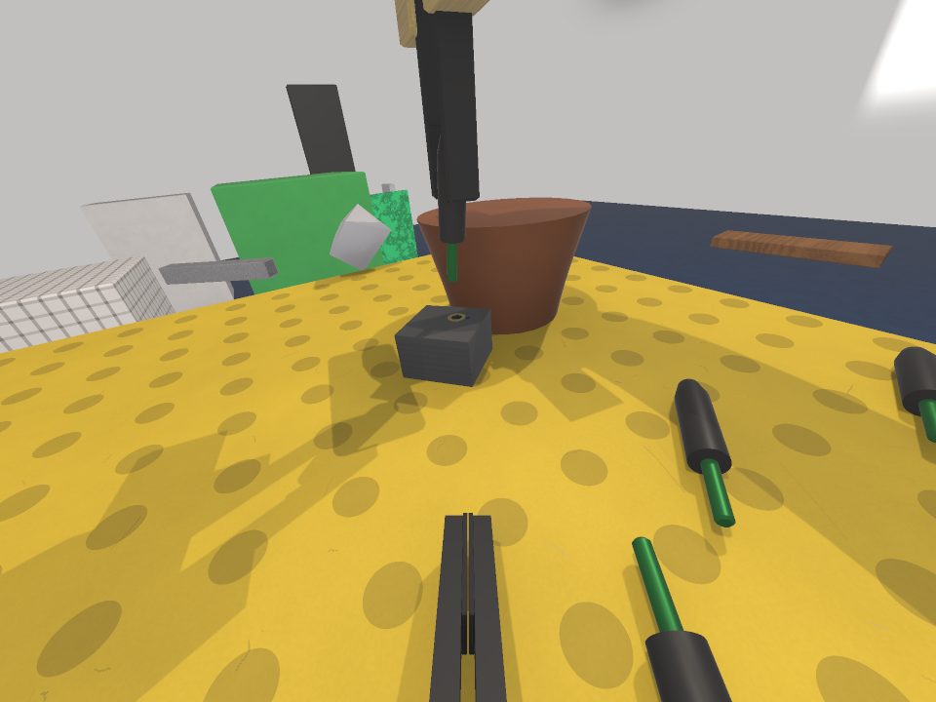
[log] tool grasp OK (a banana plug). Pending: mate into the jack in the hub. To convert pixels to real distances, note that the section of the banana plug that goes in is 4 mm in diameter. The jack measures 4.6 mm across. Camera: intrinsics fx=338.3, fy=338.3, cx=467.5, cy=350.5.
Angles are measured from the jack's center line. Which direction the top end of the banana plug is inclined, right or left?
It is inclined to the right.
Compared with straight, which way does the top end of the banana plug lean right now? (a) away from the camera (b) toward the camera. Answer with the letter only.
b
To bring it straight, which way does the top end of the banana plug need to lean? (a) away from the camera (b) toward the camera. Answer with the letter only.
a
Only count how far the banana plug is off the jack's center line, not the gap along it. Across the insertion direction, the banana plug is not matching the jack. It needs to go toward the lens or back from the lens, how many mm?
Toward the lens, 3 mm.
